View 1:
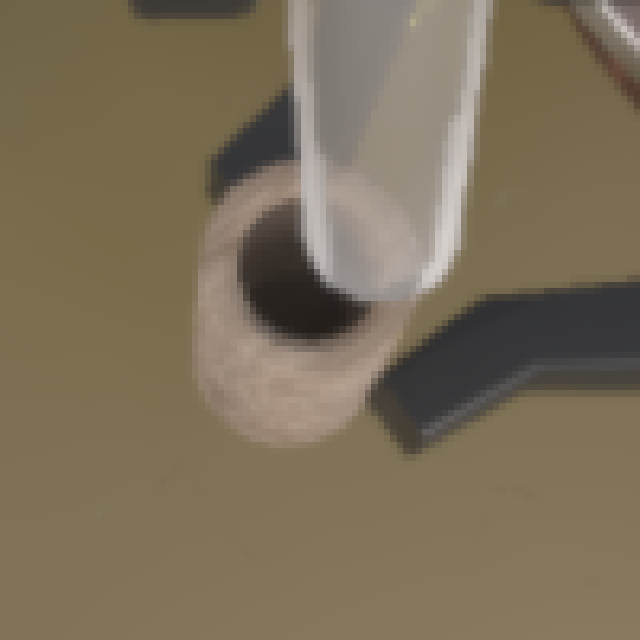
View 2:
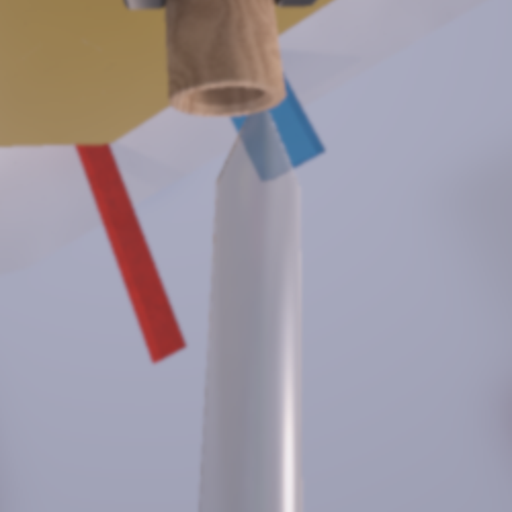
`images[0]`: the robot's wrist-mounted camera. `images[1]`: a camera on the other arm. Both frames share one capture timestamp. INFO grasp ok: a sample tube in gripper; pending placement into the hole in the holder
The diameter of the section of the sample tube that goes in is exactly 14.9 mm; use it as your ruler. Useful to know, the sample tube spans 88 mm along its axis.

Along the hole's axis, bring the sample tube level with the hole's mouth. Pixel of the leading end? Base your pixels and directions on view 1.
(375, 281)
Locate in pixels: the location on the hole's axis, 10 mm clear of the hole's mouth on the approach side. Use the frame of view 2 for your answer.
(231, 151)
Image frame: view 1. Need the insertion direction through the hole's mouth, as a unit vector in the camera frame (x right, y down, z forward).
[0.01, 0.39, 0.92]
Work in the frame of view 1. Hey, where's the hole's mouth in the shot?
(310, 264)
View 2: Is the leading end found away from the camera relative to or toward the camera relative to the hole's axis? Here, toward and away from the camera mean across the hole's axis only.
toward
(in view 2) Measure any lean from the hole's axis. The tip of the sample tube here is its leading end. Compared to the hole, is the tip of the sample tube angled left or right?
Right.
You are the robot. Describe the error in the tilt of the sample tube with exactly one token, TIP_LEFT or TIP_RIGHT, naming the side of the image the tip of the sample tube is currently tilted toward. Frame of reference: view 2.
TIP_RIGHT
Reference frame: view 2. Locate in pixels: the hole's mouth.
(226, 101)
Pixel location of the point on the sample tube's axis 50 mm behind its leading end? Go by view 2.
(251, 429)
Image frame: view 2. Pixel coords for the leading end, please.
(259, 112)
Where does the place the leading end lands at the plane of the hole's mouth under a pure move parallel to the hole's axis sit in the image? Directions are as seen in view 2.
(257, 93)
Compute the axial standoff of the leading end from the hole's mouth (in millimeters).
3.7 mm
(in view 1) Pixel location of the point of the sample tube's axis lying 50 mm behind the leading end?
(386, 71)
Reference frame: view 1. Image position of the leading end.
(379, 273)
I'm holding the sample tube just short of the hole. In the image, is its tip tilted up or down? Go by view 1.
Down
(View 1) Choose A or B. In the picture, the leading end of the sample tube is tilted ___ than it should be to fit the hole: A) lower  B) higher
A
